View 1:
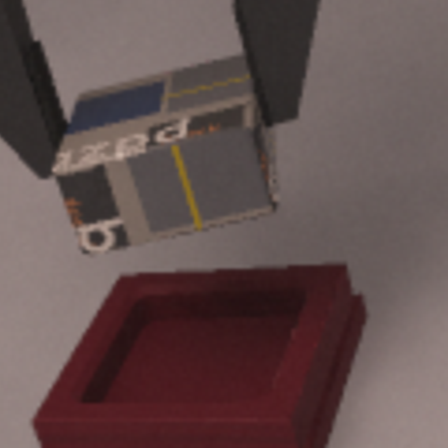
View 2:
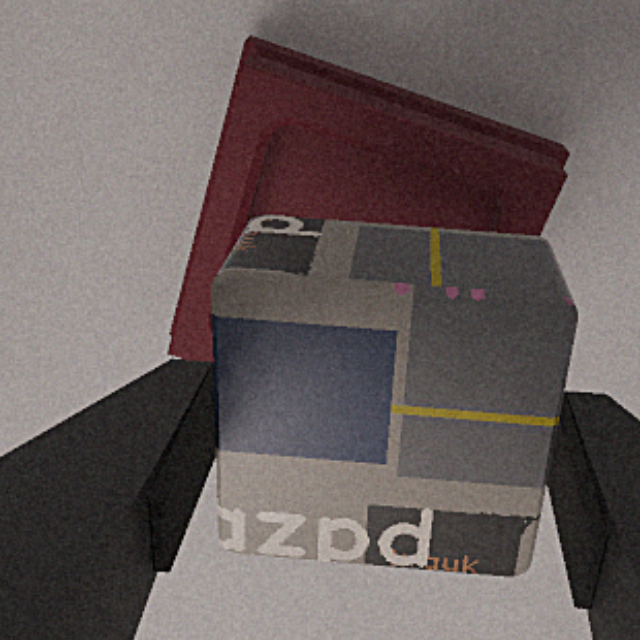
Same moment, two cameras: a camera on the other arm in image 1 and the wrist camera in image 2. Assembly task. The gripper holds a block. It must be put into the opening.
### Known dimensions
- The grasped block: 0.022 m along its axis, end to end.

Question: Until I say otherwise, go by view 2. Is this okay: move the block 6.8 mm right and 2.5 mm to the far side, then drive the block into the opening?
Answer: No. That move goes the wrong way. Swing the block's tail end 2° right, pivoting on its leading end. Twist it 15° clockwise, as seen from its tail end. Shift the block 6.8 mm left and 2.5 mm to the far side. Then push it straight in.
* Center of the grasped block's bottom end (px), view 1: (183, 191)
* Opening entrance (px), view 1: (194, 338)
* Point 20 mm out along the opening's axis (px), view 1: (174, 270)
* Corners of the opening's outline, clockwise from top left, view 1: (137, 288), (308, 281), (263, 396), (73, 398)
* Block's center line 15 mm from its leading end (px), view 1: (166, 134)
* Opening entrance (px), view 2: (356, 270)
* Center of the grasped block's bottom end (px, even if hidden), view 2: (389, 358)
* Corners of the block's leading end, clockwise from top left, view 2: (251, 216), (549, 239), (509, 481), (252, 459)
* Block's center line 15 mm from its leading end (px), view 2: (385, 410)
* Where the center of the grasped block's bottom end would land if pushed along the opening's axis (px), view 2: (389, 261)
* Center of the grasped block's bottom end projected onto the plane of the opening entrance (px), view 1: (221, 327)
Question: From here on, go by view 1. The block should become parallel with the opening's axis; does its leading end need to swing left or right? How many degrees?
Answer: 2° left
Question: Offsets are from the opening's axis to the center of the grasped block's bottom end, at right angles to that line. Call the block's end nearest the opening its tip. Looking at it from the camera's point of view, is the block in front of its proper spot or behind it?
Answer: behind
